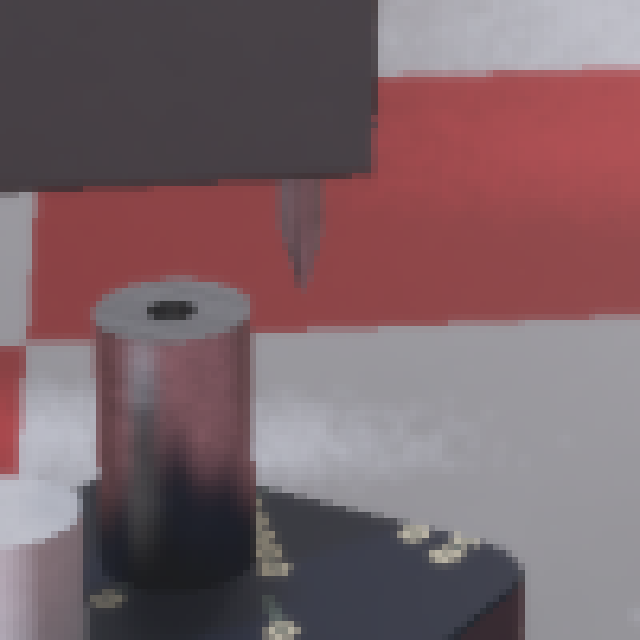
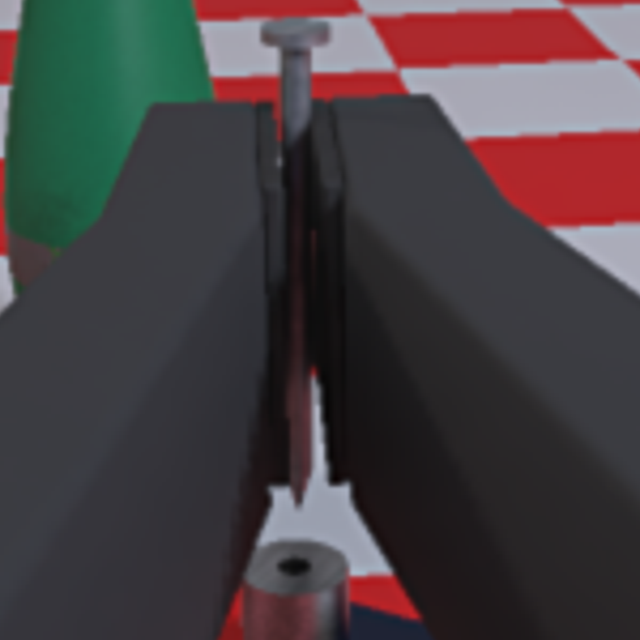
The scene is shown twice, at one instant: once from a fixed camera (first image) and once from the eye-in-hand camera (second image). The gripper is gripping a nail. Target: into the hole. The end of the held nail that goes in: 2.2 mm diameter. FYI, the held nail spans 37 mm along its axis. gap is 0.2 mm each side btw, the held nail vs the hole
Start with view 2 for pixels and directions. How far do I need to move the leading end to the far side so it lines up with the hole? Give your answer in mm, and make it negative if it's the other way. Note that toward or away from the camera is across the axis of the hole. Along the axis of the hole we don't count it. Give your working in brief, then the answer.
View 2: leading end at (298, 508), hole at (294, 566)
View 1: leading end at (303, 289), hole at (171, 310)
Let g be the gap along the axis, d the offset away from view 2's camera, and s the offset to the right in view 2
s ≈ 0.4 mm
In view 2 it looks 4.5 mm out along the axis: 0.85 g + 0.52 d = 4.5
In view 1 it looks 6.5 mm across the axis (right is positive): 1.0 d - 0.09 s = 6.5
Solving: g = 1.3 mm, d = 6.5 mm
So: -6.5

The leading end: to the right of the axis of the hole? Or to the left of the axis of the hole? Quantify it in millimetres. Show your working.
Leading end at (298, 508), hole at (294, 566)
Gap along the axis ≈ 1.2 mm
Pushed straight in, it lands at (298, 521)
Its miss has a component of 4.7 px right
Scale that way ≈ 13.5 px/mm
Offset = 4.7 / 13.5 = 0.3 mm
So: right, 0.3 mm
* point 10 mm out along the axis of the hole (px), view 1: (166, 124)
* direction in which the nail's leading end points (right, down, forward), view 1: [-0.03, 0.95, 0.32]
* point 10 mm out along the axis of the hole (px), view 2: (292, 445)
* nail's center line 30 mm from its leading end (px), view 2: (296, 130)
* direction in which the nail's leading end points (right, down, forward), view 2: [0.01, 0.97, 0.25]
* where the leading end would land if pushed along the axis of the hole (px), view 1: (303, 311)
